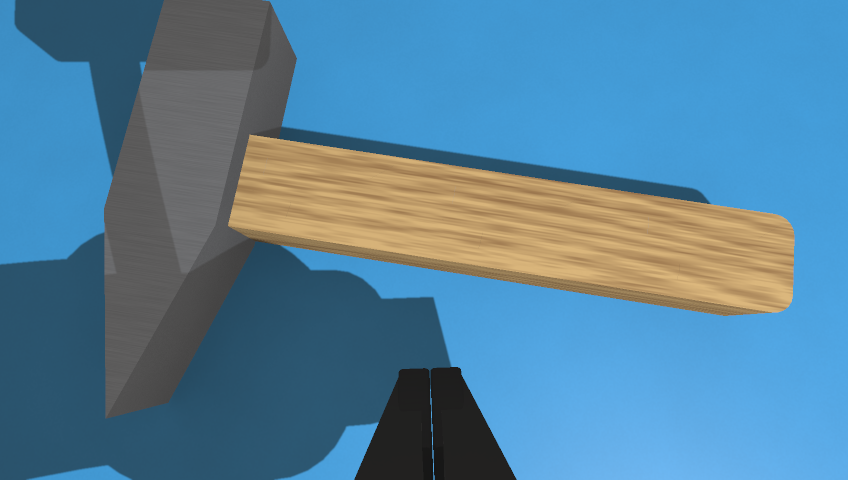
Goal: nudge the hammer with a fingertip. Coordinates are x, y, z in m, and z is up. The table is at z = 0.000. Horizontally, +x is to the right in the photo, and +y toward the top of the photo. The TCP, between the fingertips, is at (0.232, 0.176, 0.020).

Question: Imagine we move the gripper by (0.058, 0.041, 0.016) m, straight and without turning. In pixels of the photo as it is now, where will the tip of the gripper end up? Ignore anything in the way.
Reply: (657, 227)

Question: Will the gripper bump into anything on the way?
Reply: No

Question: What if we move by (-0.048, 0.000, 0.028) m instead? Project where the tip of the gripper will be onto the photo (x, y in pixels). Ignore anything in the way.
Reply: (209, 400)

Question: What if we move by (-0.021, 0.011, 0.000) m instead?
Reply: (354, 345)
